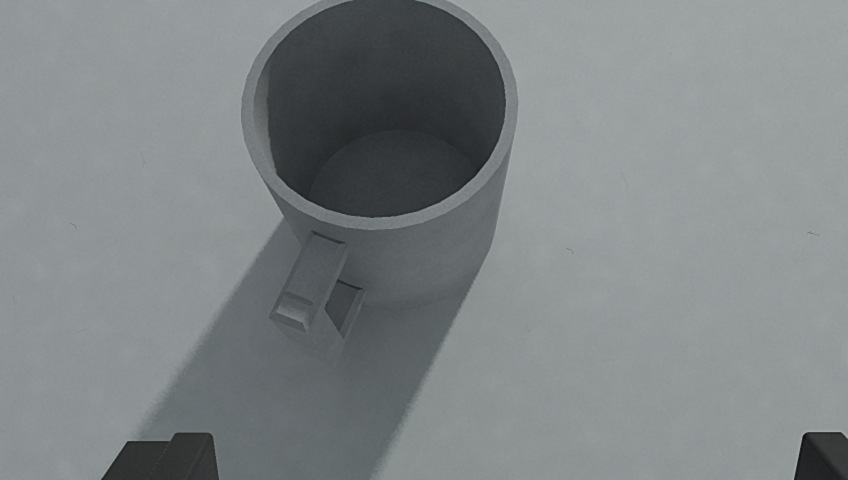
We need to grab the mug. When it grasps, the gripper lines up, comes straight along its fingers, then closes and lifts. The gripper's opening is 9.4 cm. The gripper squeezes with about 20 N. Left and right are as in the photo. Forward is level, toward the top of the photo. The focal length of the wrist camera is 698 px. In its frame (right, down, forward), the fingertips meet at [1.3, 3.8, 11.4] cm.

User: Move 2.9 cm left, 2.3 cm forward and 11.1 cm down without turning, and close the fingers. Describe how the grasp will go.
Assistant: The fingers miss it, and close on air.

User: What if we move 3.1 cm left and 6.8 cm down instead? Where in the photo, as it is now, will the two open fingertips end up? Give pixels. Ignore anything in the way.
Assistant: [180, 479] and [545, 479]

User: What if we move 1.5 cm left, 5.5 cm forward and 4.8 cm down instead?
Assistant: [239, 250] and [606, 247]

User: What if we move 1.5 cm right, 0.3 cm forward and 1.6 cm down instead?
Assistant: [323, 453] and [827, 453]

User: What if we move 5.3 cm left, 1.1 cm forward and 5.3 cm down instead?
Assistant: [72, 429] and [457, 428]

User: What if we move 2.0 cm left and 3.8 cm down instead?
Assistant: [181, 476] and [615, 476]
